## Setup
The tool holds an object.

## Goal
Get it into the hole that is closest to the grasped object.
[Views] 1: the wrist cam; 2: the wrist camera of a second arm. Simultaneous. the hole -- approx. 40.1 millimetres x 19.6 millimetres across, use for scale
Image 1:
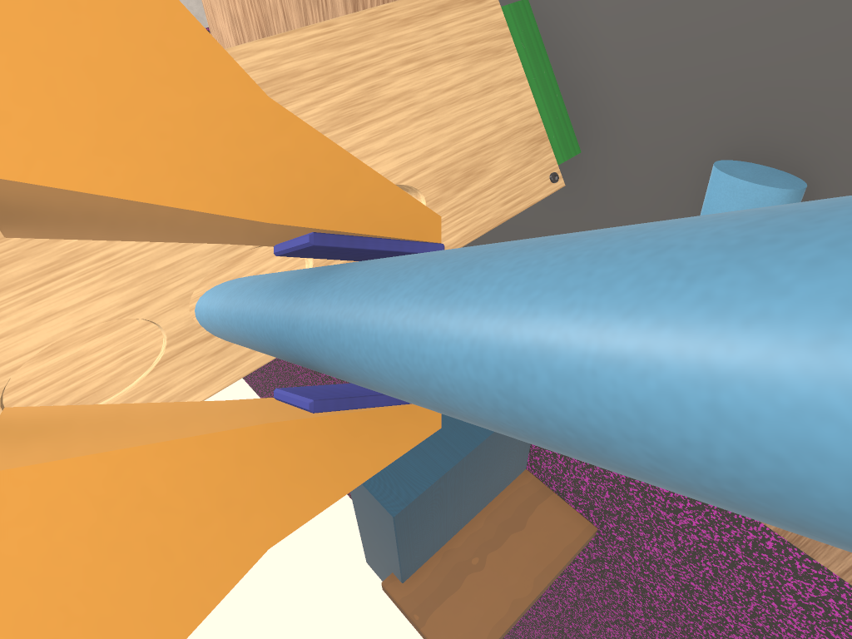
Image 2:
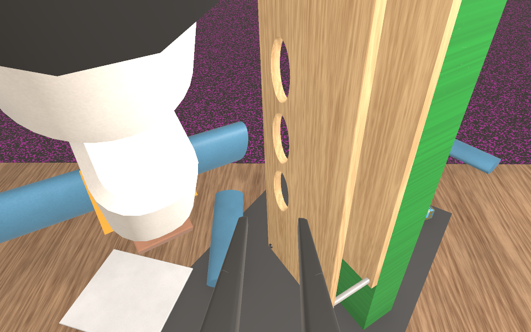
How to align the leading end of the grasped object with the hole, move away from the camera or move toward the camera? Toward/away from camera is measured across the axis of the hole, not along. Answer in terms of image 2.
toward

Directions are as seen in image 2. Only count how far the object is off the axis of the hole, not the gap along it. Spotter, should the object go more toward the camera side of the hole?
Yes

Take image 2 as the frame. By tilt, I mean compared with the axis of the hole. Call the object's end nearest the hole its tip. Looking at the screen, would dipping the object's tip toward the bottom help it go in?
No

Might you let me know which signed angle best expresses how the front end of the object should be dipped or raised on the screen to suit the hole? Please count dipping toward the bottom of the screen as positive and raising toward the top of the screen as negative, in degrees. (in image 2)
-3°

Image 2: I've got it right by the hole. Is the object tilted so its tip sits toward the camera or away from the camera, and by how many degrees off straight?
Tip away from the camera, 2°

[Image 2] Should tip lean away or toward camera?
toward

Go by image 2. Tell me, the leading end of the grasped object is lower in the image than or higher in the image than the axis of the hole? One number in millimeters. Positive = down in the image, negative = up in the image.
-8.5

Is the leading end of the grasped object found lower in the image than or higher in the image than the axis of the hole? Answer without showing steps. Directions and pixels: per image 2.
higher

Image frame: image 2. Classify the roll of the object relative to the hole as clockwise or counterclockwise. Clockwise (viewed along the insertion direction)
clockwise

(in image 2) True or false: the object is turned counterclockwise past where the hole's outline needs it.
False
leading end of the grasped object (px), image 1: [277, 311]
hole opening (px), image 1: [254, 284]
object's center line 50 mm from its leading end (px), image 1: [356, 318]
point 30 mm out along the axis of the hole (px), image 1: [289, 278]
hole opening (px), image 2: [280, 139]
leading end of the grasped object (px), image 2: [238, 141]
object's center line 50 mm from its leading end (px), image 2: [161, 166]
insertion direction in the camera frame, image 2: [0.85, -0.36, 0.39]
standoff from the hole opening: 27.6 mm
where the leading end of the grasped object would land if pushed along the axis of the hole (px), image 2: [275, 127]
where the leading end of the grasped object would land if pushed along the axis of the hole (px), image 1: [246, 312]
